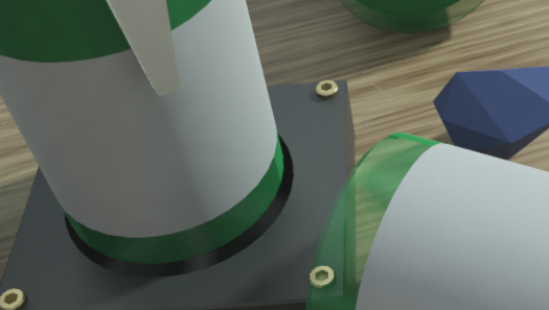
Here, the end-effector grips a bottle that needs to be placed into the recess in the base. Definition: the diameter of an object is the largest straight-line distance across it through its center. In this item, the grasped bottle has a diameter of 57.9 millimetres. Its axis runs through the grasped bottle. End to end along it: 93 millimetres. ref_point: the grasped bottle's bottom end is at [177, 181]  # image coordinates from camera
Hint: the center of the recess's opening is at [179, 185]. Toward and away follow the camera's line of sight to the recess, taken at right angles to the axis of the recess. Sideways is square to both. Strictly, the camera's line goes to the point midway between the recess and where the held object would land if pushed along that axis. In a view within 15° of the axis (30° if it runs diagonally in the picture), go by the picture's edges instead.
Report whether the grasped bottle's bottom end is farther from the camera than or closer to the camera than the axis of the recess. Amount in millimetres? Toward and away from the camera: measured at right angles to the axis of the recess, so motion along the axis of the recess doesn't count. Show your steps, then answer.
Leading end at [177, 181], recess at [179, 185]
Gap along the axis ≈ 0.3 mm
Pushed straight in, it lands at [177, 182]
Its miss has a component of 2.8 px farther from the camera
Scale that way ≈ 2.6 px/mm
Offset = 2.8 / 2.6 = 1.1 mm
=> farther, 1.1 mm
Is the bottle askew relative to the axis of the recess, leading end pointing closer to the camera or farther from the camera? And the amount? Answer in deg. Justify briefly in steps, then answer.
Leading end at [177, 181]
50 mm back along its center line: [119, 31]
If it were straight, that would be at [119, 30]
The difference has a component of 0.9 px closer to the camera
At about 2.58 px/mm, that's 0.9 / 2.58 = 0.3 mm
Its top leans asin(0.3 / 50) = 0° that way
=> 0°
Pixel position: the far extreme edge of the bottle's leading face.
[153, 120]
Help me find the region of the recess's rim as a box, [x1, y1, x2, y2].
[64, 107, 293, 277]
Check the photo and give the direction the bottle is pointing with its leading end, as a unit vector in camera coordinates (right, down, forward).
[0.08, 0.65, 0.76]
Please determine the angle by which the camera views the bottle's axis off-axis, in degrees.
46°
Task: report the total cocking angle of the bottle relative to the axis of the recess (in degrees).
0°
